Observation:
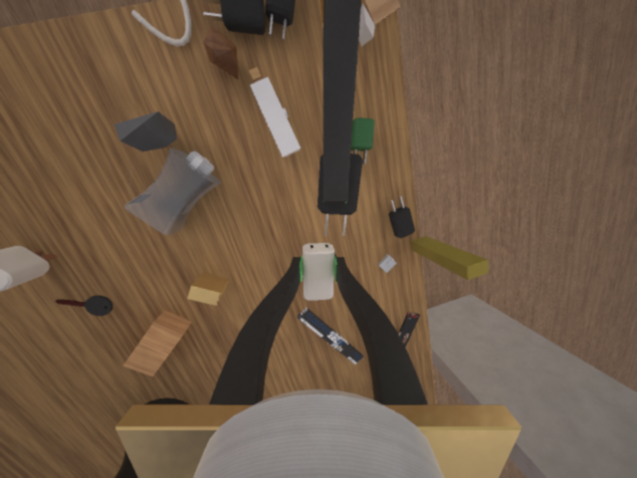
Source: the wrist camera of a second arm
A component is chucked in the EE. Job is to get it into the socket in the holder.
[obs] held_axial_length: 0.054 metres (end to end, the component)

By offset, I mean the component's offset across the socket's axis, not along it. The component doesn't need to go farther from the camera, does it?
Yes, it does.
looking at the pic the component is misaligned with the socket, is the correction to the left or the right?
to the left
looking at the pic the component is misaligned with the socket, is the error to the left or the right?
to the right
